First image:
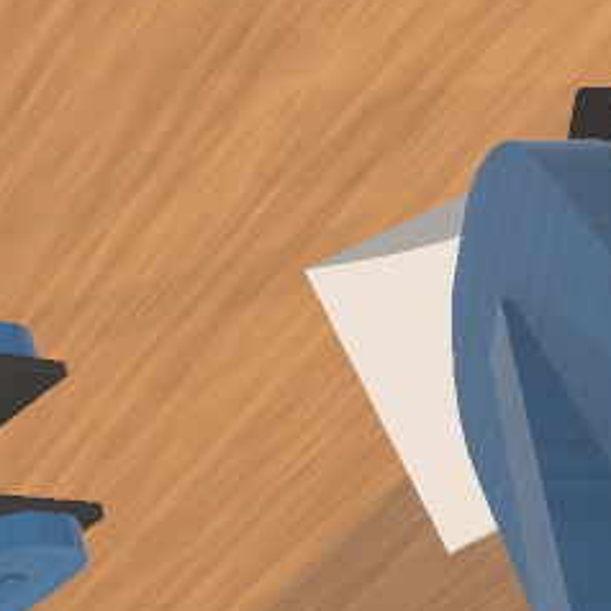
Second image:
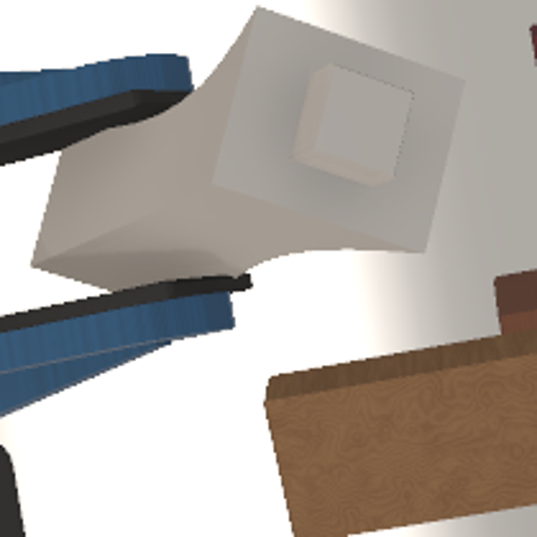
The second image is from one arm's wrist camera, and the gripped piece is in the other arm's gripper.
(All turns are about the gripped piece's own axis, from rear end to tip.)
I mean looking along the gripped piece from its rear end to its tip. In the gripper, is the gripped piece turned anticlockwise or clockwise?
anticlockwise
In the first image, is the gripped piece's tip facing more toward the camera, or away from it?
away
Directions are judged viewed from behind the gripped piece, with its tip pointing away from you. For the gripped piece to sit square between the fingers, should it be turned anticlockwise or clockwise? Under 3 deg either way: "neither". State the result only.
clockwise
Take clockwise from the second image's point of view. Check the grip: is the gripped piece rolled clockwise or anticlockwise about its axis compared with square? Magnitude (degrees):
clockwise, 25 deg
